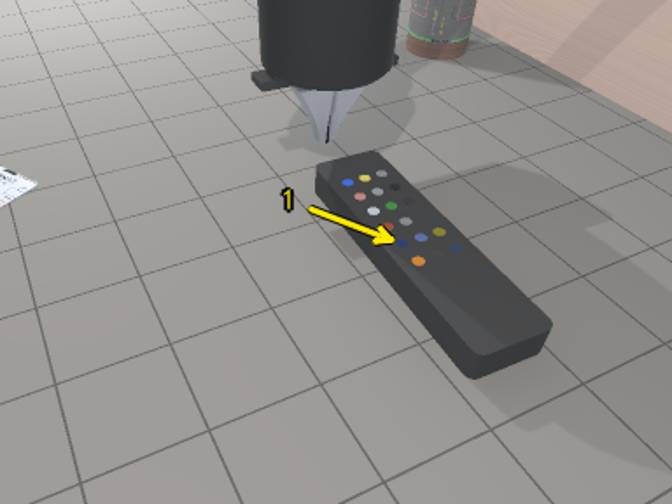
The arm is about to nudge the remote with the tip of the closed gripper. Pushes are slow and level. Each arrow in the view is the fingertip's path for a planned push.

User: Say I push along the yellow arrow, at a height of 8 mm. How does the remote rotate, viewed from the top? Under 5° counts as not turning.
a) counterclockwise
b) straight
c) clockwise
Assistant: c
